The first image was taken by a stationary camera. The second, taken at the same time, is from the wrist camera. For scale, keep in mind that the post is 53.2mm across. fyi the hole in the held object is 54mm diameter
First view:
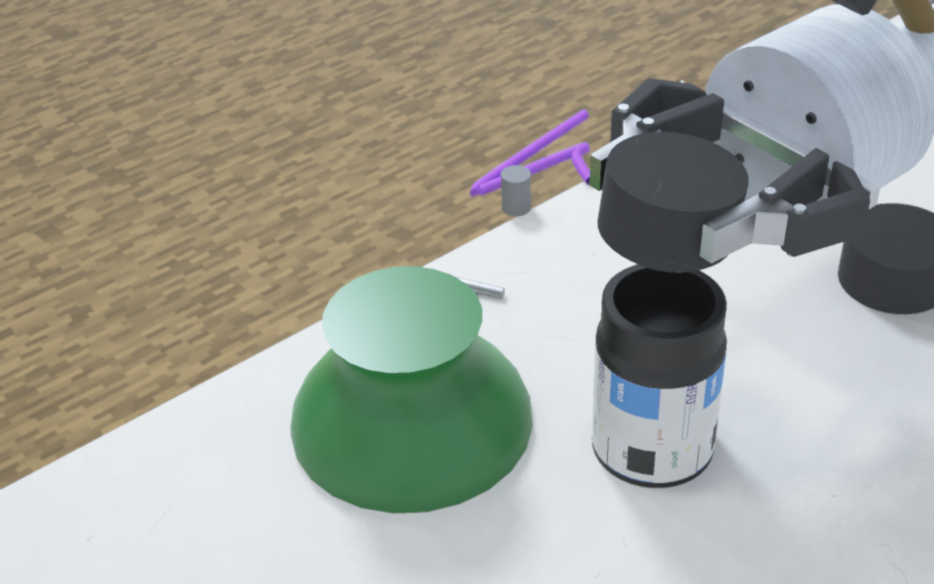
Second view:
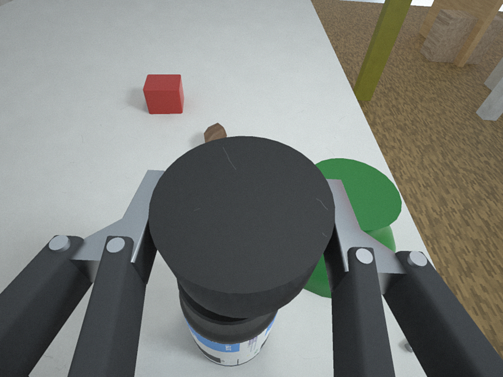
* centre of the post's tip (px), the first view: (664, 298)
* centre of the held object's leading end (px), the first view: (665, 230)
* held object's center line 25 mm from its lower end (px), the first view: (675, 180)
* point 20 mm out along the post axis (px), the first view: (667, 262)
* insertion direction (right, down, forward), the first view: [0.04, 0.76, 0.65]
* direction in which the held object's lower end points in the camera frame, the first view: [-0.07, 0.78, 0.63]
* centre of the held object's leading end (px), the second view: (244, 240)
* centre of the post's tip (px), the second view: (231, 266)
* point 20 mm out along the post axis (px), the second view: (230, 246)
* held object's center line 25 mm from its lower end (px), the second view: (242, 207)
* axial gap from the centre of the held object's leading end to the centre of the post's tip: 31.6 mm
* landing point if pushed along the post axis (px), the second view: (242, 274)
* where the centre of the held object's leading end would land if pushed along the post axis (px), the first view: (660, 288)
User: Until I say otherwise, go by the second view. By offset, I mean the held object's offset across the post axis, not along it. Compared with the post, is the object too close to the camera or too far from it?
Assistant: Too close
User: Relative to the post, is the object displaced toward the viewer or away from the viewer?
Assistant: Toward the viewer
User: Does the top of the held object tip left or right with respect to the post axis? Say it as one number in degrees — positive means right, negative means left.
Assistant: -3
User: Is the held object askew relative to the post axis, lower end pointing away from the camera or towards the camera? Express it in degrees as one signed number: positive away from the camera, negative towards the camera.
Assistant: 5
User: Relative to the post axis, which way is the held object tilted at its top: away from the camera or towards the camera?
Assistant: towards
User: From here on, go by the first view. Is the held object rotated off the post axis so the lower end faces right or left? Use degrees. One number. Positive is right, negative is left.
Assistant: -6
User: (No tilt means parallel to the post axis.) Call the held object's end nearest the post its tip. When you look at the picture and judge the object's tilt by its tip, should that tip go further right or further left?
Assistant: The tip should go further right.
